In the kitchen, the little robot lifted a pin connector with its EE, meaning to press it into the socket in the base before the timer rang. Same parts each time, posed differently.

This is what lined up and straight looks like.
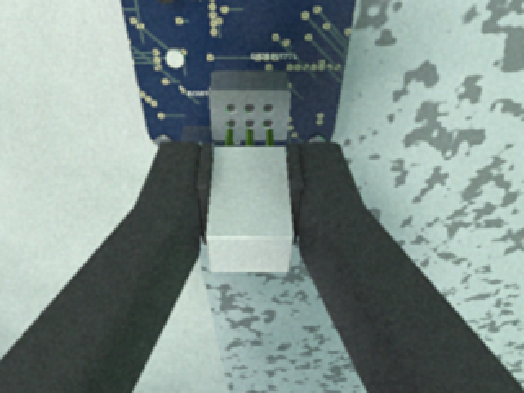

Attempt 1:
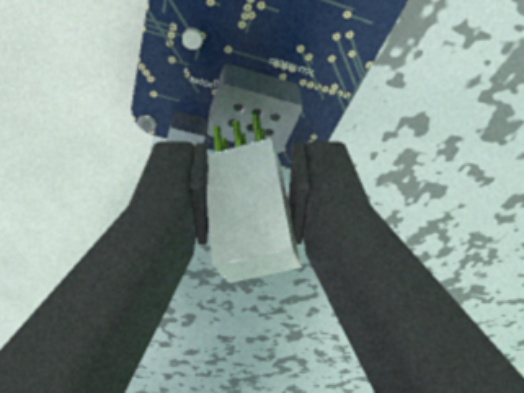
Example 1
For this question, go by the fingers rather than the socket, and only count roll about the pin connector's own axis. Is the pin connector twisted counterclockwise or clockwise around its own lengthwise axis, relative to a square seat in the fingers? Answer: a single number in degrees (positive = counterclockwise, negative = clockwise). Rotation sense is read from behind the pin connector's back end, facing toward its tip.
15
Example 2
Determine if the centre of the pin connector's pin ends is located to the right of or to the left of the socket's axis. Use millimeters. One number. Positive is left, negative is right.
3.8
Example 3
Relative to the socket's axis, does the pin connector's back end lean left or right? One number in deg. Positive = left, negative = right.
-7
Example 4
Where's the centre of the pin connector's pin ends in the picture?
[238, 129]
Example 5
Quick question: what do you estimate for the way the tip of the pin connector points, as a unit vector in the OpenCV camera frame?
[-0.12, -0.82, 0.55]

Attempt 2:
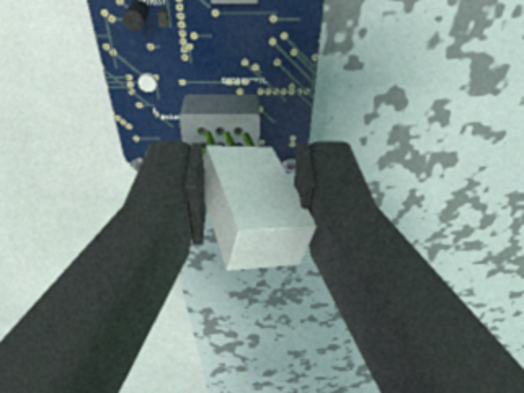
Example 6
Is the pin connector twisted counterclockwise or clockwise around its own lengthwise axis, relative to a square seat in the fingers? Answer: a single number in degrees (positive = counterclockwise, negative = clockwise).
-13
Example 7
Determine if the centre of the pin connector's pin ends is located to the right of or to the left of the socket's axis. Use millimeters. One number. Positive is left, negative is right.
-1.3
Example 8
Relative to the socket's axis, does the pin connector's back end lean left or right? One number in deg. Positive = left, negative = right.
-17
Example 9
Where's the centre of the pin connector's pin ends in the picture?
[225, 142]
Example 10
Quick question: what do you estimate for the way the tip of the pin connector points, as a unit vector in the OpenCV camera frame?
[-0.29, -0.62, 0.73]

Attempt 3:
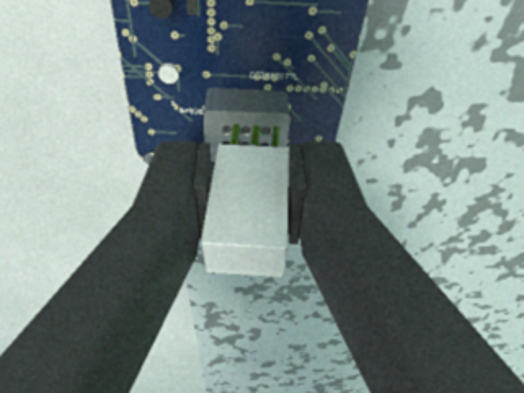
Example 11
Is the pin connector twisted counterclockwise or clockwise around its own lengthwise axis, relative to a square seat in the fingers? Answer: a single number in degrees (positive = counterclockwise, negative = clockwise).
0
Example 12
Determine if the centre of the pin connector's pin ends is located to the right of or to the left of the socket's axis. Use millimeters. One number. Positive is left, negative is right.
-2.6
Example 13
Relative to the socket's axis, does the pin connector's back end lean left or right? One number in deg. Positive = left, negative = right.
4
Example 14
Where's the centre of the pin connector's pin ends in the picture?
[256, 135]
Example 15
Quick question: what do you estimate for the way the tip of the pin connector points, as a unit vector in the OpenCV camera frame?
[0.07, -0.74, 0.67]

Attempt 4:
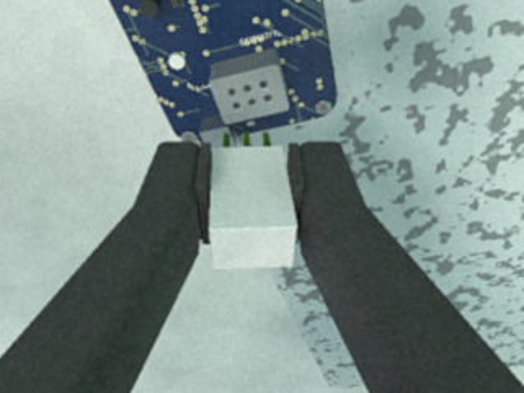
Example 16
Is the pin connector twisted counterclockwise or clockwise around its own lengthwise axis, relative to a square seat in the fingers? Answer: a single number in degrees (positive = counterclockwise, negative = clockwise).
0
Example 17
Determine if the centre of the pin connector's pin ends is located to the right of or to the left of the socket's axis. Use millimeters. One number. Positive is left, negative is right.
1.0
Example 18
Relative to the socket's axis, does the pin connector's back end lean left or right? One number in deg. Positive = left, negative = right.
-2
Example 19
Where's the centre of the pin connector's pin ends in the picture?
[246, 143]
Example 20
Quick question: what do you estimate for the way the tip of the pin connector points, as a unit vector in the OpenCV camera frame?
[-0.04, -0.61, 0.79]

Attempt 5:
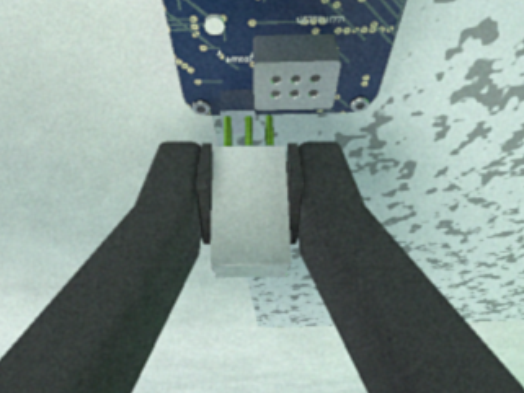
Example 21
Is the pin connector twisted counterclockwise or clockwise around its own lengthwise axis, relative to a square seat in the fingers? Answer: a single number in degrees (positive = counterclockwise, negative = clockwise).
0
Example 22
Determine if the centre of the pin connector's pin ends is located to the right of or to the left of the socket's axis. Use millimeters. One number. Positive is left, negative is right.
12.4
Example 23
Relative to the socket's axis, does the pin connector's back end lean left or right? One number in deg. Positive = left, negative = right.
0
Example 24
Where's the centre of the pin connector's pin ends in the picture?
[248, 123]
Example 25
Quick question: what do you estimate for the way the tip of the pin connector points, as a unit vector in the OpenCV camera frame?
[-0.01, -0.90, 0.44]

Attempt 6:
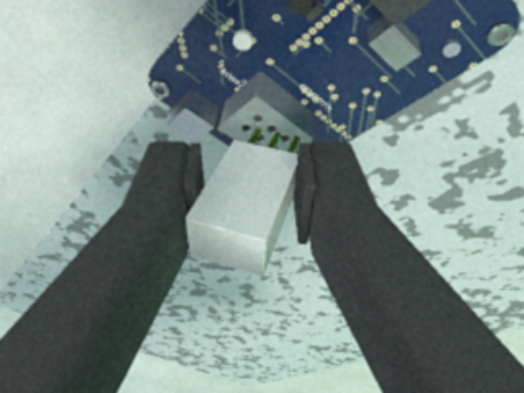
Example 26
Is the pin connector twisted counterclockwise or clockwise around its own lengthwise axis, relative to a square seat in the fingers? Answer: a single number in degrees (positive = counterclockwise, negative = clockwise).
-2
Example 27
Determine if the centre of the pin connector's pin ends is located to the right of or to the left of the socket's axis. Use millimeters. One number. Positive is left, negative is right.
-3.2
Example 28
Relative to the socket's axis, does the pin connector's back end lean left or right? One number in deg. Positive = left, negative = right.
12
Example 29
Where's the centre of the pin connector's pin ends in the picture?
[276, 142]
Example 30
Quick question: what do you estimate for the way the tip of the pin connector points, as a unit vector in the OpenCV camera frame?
[0.32, -0.62, 0.72]

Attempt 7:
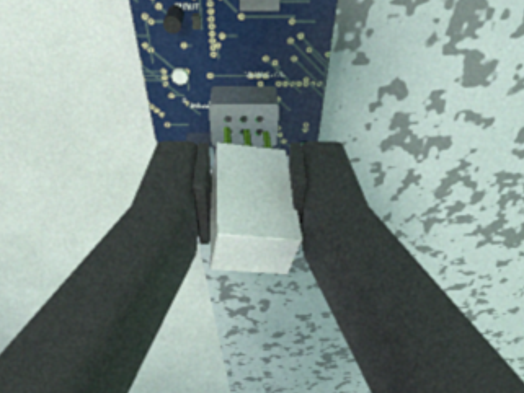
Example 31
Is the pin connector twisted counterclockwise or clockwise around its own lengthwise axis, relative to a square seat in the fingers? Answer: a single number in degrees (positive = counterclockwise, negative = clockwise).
-11
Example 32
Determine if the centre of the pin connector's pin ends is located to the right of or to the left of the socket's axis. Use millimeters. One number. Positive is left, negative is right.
-0.3
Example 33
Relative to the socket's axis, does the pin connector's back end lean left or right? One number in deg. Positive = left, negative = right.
-3
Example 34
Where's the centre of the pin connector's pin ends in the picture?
[245, 139]
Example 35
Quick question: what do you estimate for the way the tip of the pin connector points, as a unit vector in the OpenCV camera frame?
[-0.06, -0.68, 0.73]
